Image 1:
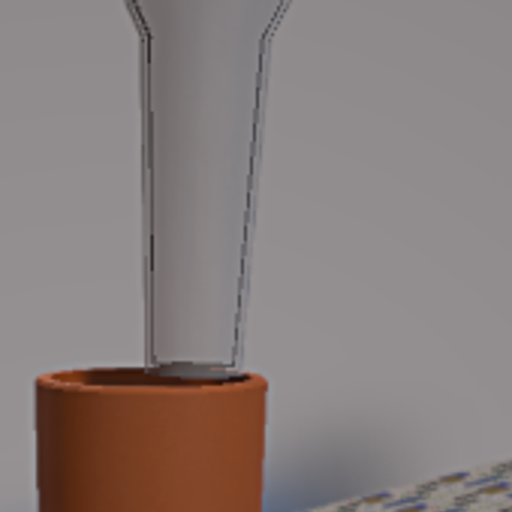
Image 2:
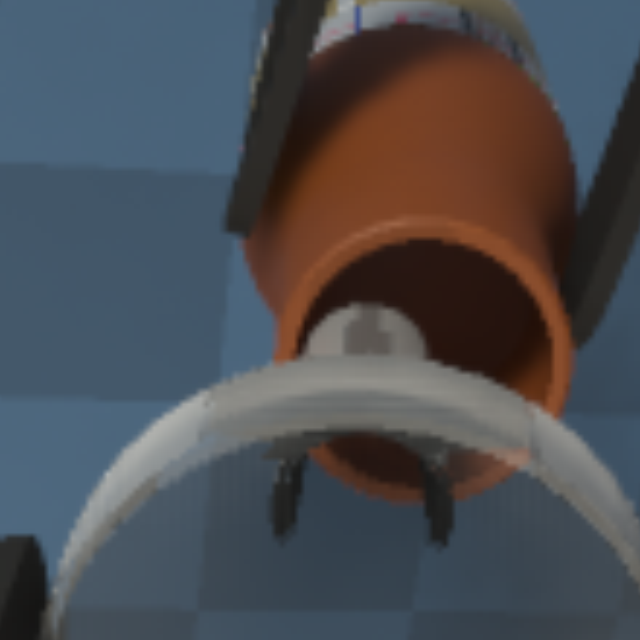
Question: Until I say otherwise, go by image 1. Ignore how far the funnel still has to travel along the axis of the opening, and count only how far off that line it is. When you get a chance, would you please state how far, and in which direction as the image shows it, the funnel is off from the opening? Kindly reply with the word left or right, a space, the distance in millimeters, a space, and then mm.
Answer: right 4.5 mm
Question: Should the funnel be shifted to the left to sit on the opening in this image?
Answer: Yes
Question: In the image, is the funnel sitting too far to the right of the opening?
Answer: Yes
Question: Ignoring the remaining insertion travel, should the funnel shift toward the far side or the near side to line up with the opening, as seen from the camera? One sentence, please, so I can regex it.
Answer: It should shift toward the near side.
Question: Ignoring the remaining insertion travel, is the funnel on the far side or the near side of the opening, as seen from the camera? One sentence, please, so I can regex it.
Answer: It is on the far side.
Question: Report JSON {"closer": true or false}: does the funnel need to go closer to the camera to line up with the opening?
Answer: {"closer": true}
